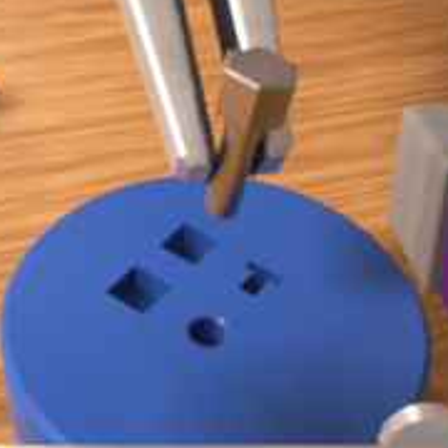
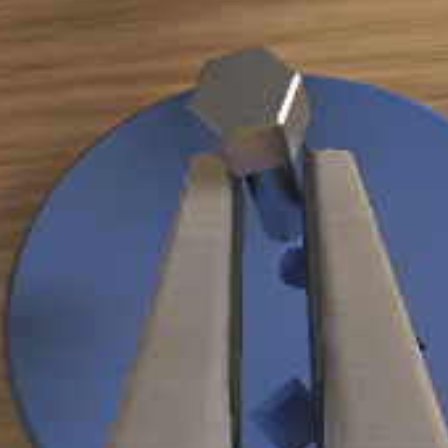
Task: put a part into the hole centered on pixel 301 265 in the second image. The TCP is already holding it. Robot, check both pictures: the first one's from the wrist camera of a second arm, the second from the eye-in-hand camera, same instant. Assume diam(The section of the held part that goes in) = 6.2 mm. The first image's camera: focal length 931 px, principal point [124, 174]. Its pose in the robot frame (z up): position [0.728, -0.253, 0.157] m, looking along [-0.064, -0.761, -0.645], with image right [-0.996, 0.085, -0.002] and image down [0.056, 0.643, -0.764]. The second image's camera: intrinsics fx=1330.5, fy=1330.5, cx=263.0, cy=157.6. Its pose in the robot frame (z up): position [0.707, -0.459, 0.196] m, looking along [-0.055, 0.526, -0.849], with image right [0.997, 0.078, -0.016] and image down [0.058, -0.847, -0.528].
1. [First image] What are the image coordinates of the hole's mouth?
[207, 330]

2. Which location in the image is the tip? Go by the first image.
[220, 209]

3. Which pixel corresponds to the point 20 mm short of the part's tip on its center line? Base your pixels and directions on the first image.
[246, 120]

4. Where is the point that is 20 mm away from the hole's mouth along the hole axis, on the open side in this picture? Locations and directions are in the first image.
[214, 256]

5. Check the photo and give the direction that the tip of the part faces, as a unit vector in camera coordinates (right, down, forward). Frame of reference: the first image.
[-0.15, 0.77, 0.62]

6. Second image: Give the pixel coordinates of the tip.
[285, 223]

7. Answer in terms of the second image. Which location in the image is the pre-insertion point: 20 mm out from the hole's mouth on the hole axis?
[302, 198]

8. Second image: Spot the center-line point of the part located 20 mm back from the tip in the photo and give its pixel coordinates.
[259, 140]

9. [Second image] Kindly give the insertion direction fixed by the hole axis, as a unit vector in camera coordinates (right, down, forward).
[0.02, 0.53, 0.85]

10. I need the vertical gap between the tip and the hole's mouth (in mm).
25.0 mm

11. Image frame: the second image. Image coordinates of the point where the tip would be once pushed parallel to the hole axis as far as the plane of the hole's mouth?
[285, 306]

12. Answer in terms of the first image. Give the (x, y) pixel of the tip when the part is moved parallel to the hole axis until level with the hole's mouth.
[211, 303]

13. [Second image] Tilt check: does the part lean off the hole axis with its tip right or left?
right

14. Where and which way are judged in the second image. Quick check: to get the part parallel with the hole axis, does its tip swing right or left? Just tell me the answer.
left

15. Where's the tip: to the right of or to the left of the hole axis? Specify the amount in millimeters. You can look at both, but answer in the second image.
left, 2.3 mm

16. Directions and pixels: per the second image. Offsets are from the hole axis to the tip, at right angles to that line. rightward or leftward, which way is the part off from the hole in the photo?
leftward

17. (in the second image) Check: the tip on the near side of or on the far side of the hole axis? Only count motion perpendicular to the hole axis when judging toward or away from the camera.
near side

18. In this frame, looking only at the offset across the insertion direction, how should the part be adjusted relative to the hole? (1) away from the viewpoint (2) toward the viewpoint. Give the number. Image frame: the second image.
1

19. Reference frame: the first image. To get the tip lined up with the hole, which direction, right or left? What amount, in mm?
left, 0.3 mm

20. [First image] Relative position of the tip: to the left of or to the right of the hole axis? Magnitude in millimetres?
right, 0.3 mm

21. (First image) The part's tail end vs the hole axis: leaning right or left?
right

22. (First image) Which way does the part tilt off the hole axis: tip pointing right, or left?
left
